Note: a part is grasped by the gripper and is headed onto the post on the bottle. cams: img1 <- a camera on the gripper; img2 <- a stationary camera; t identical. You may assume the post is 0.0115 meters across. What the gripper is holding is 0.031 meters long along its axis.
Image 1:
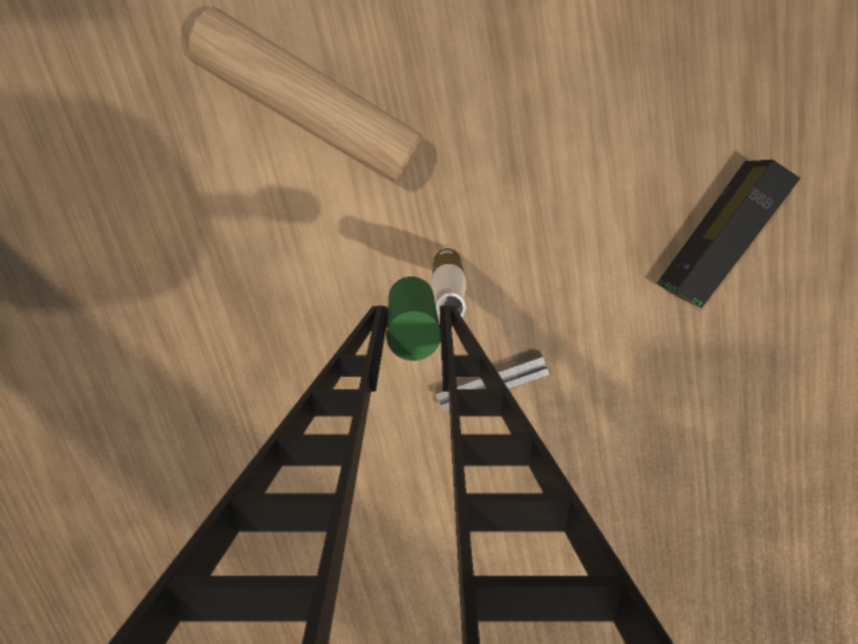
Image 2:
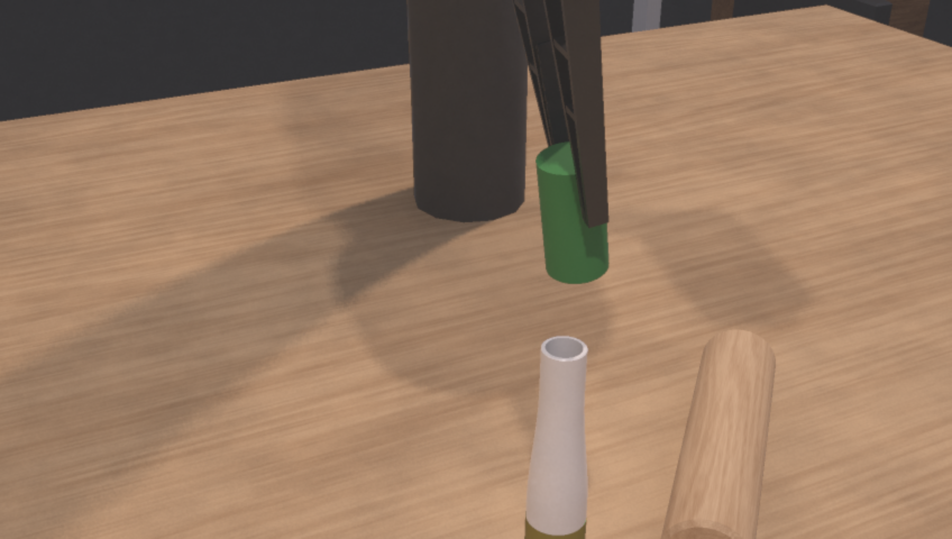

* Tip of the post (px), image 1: (450, 307)
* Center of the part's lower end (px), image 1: (411, 297)
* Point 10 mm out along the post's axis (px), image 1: (451, 314)
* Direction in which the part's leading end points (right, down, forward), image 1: [-0.06, -0.41, 0.91]
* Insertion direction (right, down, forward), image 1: [0.02, -0.28, 0.96]
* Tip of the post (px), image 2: (564, 347)
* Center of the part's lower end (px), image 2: (577, 266)
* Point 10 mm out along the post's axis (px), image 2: (566, 312)
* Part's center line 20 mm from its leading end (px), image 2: (572, 198)
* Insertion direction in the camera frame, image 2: [0.00, 0.88, 0.47]
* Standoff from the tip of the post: 14.5 mm
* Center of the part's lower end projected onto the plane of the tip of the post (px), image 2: (574, 316)
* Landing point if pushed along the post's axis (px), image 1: (413, 289)
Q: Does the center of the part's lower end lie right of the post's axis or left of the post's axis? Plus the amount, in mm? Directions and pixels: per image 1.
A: 14.1 mm left
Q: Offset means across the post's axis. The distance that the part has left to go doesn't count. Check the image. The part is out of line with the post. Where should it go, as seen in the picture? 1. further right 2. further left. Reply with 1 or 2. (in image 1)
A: 1
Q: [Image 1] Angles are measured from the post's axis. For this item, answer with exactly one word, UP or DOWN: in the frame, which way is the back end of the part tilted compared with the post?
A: DOWN
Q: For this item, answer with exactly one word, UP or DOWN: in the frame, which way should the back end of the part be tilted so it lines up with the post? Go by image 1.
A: UP
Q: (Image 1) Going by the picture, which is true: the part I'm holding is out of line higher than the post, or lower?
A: higher
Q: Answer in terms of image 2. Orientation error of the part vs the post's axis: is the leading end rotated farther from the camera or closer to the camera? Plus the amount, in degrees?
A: 7 degrees farther
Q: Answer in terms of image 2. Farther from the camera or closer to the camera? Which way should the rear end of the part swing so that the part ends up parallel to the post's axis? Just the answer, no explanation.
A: Farther
